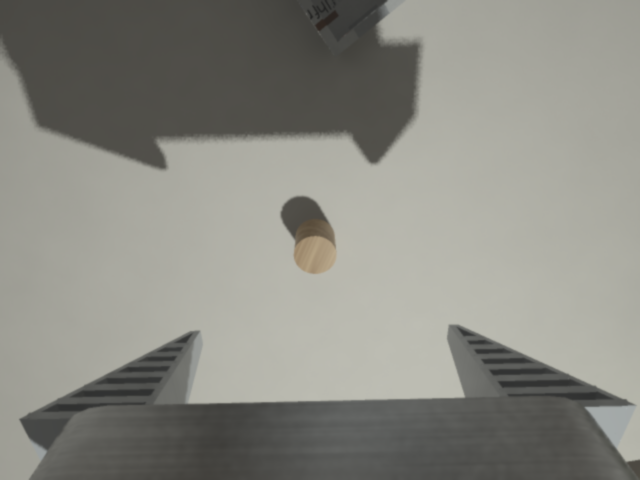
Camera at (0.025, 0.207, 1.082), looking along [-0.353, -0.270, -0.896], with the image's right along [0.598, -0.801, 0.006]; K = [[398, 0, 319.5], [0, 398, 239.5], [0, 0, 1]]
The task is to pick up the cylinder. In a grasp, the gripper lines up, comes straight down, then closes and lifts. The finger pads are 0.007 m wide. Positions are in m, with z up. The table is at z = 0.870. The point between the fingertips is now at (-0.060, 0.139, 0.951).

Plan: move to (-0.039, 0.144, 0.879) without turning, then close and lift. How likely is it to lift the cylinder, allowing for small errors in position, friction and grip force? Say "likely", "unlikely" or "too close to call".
unlikely

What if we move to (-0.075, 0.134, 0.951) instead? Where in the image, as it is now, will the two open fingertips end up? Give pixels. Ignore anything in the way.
(195, 364) and (431, 359)

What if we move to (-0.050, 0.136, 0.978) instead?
(204, 375) and (497, 369)

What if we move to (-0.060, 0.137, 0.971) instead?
(194, 375) and (468, 368)

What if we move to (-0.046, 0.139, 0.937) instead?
(226, 295) and (461, 290)
